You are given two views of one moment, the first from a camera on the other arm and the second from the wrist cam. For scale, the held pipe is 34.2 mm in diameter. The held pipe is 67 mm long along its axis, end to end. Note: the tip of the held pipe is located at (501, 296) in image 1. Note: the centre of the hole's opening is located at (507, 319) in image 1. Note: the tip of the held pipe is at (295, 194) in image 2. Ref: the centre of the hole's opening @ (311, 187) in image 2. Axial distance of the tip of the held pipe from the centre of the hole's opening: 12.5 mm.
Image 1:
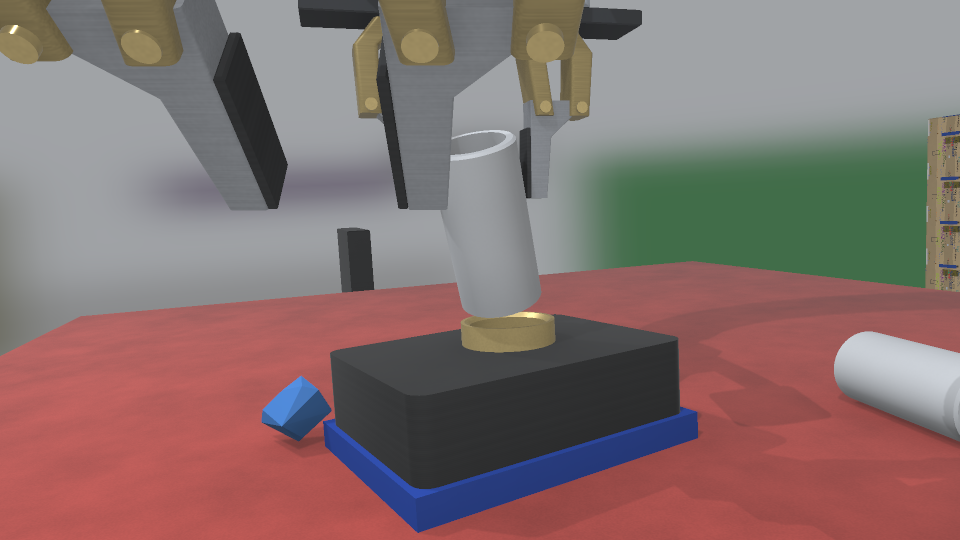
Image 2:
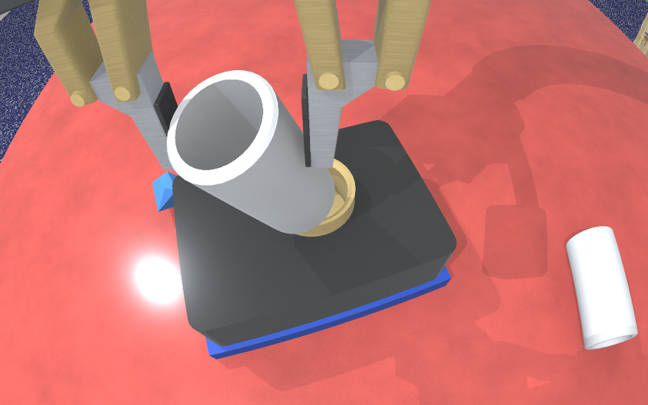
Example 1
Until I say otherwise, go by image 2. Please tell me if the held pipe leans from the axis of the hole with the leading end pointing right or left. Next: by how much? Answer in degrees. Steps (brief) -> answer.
Leading end at (295, 194)
50 mm back along its center line: (244, 147)
If it were straight, that would be at (280, 104)
The difference has a component of 39.9 px left
At about 3.22 px/mm, that's 39.9 / 3.22 = 12.4 mm
Its tail end leans asin(12.4 / 50) = 14° that way, so its leading end points right
=> 14 deg right
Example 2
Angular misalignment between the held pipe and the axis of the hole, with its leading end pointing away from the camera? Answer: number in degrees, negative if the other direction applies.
+16
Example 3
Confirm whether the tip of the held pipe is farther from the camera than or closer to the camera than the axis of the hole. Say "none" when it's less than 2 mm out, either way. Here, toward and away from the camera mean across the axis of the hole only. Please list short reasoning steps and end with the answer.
Image 2: leading end at (295, 194), hole at (311, 187)
Image 1: leading end at (501, 296), hole at (507, 319)
Let g be the gap along the axis, d the offset away from image 2's camera, and s the offset to the right in image 2
s ≈ -7.3 mm
In image 2 it looks -2.1 mm out along the axis: 0.59 g + 0.81 d + 0.03 s = -2.1
In image 1 it looks 9.9 mm out along the axis: 0.98 g + 0.17 d + 0.07 s = 9.9
Solving: g = 12.6 mm, d = -11.5 mm
=> Closer
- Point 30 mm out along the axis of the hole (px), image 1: (504, 252)
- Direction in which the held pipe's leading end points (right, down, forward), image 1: [0.18, 0.88, 0.43]
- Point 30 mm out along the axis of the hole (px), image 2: (306, 144)
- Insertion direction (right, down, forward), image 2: [0.04, 0.56, 0.83]
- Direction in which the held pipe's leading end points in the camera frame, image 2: [0.25, 0.26, 0.93]
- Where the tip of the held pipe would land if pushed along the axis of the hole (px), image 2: (298, 209)
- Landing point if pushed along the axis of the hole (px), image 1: (502, 325)
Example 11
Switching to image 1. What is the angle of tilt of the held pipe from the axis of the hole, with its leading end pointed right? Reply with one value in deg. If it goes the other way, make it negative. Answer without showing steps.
+7
